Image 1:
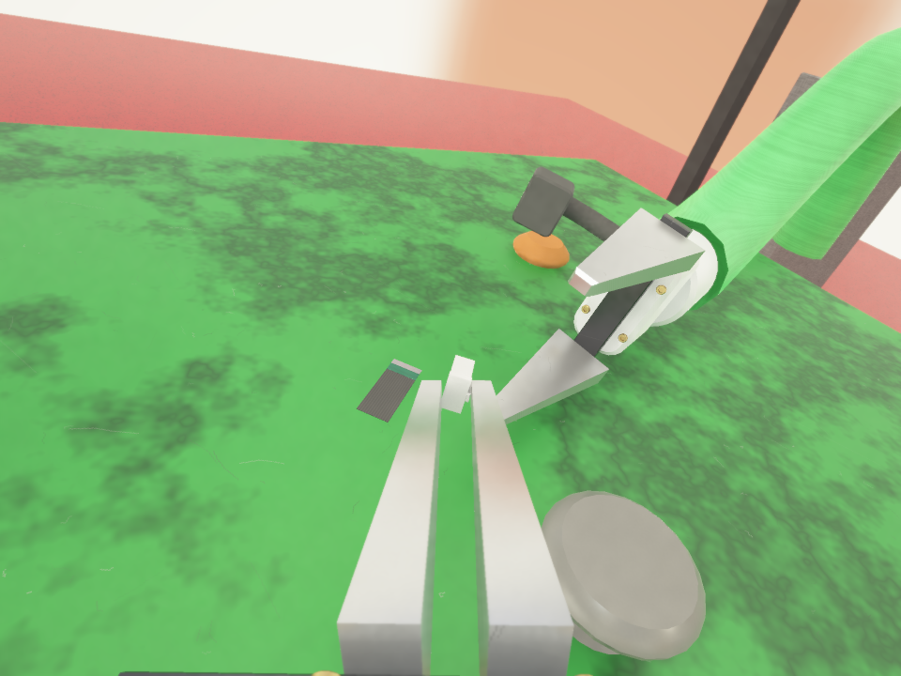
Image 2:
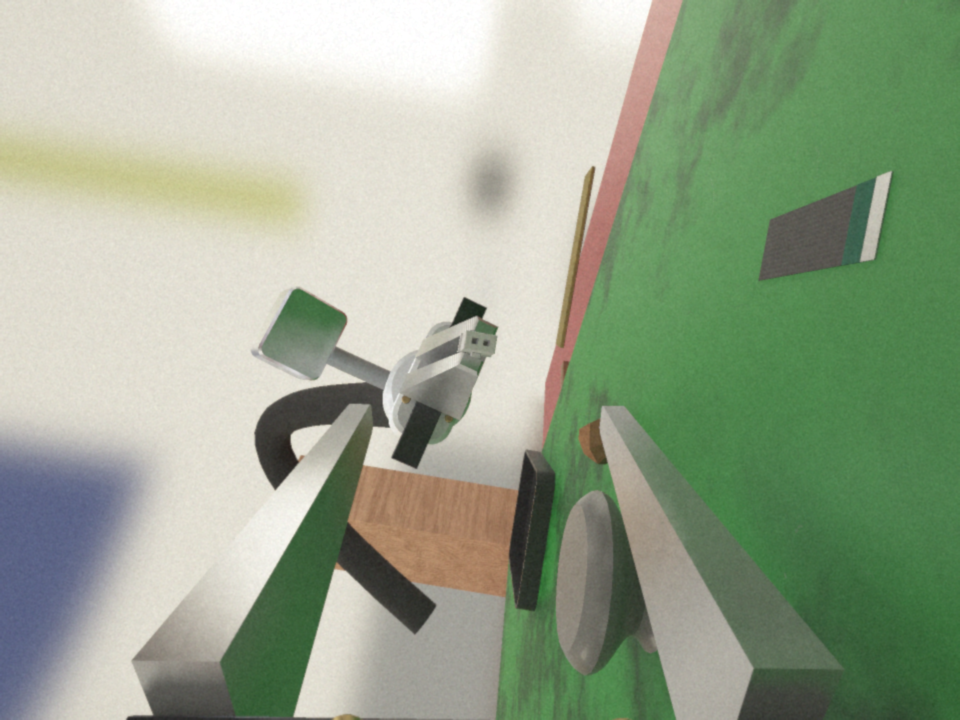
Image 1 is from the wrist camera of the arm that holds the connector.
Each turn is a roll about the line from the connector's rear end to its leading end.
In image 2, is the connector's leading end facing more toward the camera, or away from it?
toward
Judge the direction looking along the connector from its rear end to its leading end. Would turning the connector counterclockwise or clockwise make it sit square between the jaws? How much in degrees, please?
counterclockwise, 14.8°
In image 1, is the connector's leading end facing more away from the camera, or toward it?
away
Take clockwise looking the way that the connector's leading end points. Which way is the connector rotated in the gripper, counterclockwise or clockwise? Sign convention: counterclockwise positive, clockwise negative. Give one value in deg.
-14.8
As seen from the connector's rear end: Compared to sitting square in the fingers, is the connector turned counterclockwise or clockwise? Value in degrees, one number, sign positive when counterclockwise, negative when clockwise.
-14.8
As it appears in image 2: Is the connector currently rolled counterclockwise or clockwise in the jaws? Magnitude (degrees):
counterclockwise, 14.8°
